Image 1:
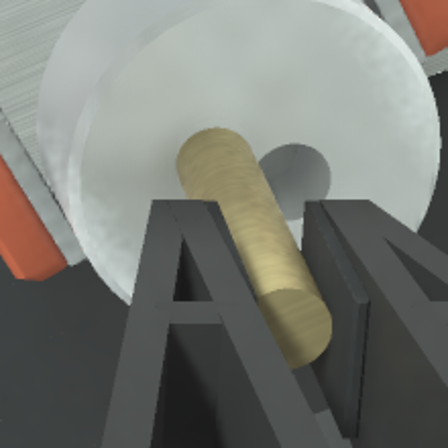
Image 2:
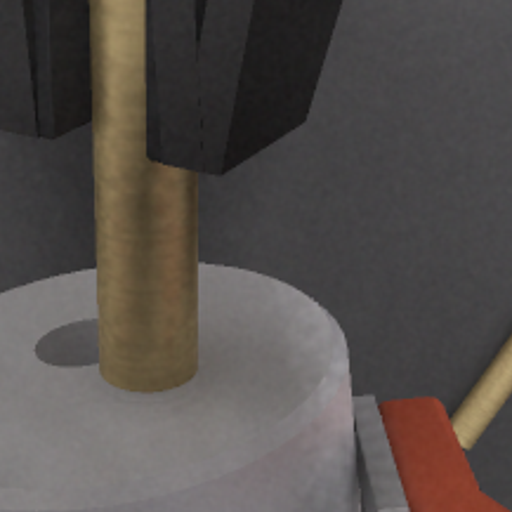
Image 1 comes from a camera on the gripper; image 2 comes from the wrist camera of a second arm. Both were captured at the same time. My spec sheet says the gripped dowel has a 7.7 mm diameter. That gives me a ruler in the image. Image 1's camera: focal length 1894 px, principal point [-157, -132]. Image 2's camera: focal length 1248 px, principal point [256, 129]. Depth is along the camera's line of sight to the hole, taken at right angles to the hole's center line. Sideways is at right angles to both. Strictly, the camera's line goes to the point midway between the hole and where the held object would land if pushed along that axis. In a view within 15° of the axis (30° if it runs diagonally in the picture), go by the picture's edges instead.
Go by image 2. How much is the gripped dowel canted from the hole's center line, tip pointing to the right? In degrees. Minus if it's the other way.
-6
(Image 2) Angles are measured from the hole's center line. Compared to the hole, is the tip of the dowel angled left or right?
Left.
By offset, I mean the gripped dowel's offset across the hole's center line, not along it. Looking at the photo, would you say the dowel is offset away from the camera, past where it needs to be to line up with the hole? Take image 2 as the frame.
No
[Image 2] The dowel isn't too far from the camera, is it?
No, it isn't.
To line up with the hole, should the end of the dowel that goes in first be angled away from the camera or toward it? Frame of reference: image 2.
toward
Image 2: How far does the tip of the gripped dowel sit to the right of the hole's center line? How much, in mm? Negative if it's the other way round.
5
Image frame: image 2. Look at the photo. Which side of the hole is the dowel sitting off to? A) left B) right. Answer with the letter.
B
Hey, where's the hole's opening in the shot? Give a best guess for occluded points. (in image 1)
[290, 182]
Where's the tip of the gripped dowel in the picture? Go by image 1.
[214, 163]
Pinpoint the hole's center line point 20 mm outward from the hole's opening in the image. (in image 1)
[365, 274]
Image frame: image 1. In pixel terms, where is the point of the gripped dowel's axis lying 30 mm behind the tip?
[281, 319]
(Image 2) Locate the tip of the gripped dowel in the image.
[148, 366]
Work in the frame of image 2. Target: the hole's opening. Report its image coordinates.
[85, 342]
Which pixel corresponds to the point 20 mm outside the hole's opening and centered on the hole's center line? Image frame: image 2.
[50, 112]
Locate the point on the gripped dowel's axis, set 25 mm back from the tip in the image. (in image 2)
[145, 57]
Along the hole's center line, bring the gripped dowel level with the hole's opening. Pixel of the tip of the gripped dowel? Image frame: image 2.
[149, 373]
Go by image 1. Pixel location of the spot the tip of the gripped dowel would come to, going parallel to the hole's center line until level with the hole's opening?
[213, 160]
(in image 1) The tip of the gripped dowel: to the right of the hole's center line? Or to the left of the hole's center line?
left
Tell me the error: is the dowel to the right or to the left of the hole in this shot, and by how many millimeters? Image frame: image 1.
To the left, 5 millimeters
